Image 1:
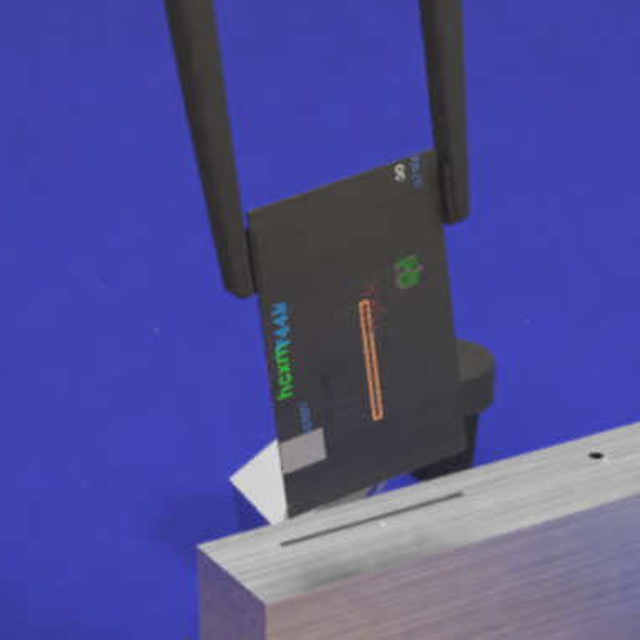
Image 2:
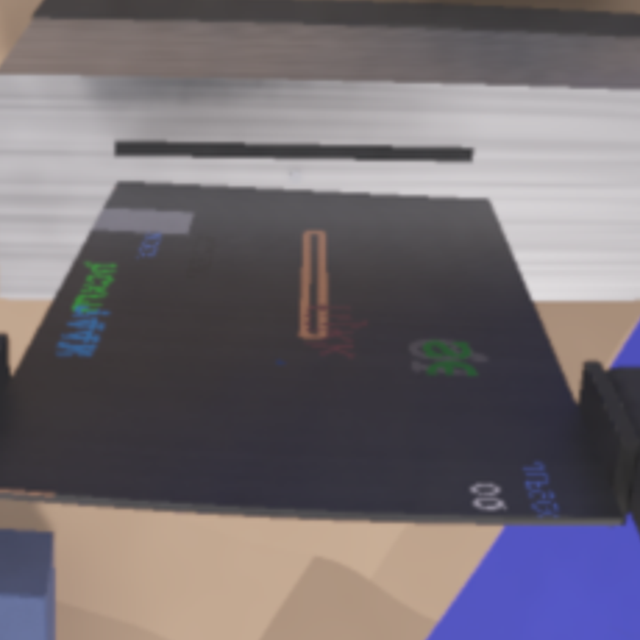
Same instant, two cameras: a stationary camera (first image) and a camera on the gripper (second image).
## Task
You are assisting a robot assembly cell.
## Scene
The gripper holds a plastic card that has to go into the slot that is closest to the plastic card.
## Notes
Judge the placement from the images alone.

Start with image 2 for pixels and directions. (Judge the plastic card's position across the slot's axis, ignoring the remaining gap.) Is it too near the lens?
No

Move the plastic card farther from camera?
No

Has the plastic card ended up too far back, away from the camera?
Yes

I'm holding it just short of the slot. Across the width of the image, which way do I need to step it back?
To the right.

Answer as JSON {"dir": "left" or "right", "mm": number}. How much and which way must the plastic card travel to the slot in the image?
{"dir": "right", "mm": 1}

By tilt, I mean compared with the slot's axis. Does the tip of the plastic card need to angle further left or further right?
Further left
